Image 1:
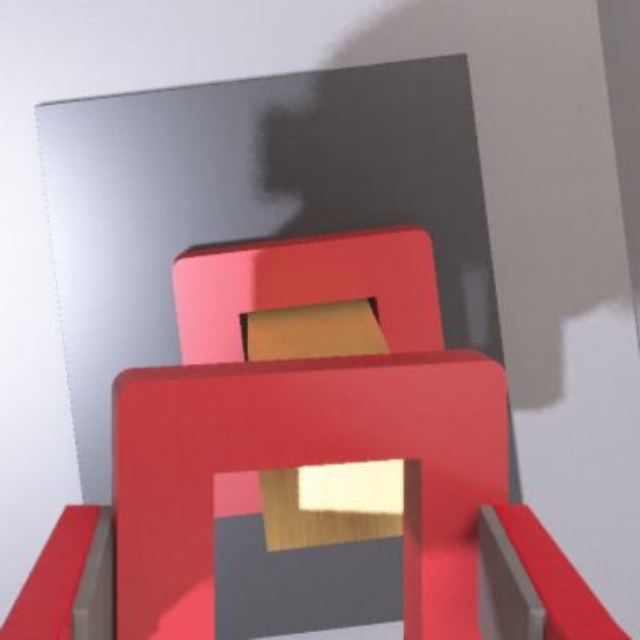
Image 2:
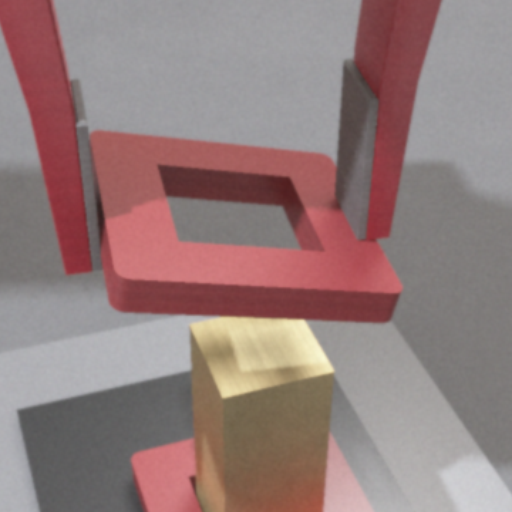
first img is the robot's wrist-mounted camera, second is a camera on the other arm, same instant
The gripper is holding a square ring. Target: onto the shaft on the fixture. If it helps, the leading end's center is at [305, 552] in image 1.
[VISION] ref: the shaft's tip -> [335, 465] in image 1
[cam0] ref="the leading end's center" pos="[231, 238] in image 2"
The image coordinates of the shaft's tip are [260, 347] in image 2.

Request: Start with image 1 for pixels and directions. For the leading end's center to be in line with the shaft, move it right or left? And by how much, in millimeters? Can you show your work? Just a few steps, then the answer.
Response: Leading end at [305, 552], shaft at [335, 465]
Gap along the axis ≈ 27.7 mm
Pushed straight on, it lands at [295, 471]
Its miss has a component of 40.1 px left
Scale that way ≈ 6.89 px/mm
Offset = 40.1 / 6.89 = 5.8 mm
=> 5.8 mm right
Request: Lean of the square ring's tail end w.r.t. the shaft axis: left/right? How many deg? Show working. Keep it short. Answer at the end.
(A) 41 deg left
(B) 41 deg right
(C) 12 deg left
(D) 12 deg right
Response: Leading end at [305, 552]
10 mm back along its center line: [328, 586]
If it were straight, that would be at [309, 589]
The difference has a component of 18.6 px right
At about 8.7 px/mm, that's 18.6 / 8.7 = 2.1 mm
Its tail end leans asin(2.1 / 10) = 12° that way, so its leading end points left
=> D
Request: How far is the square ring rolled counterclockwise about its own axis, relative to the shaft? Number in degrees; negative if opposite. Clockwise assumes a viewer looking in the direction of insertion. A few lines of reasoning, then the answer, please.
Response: Across its leading end, its midline runs from [111, 570] to [486, 536]
Matched to the shaft, that would run from [112, 594] to [485, 513]
So it's rolled about 7° clockwise
=> -7
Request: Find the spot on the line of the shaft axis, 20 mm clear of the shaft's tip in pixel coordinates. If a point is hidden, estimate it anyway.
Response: [346, 520]
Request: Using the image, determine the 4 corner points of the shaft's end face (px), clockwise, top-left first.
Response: [249, 397], [402, 379], [421, 532], [267, 551]
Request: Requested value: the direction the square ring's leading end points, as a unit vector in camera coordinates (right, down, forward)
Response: [-0.21, 0.02, 0.98]
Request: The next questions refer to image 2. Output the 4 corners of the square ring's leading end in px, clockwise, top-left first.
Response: [84, 160], [321, 182], [395, 325], [110, 313]
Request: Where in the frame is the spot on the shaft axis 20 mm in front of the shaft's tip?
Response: [261, 266]
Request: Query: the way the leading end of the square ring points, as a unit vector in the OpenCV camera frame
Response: [-0.24, 0.80, 0.54]
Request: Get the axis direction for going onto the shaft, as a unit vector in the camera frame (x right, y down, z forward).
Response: [-0.04, 0.78, 0.62]
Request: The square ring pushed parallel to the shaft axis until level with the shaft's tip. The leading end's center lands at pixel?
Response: [232, 354]
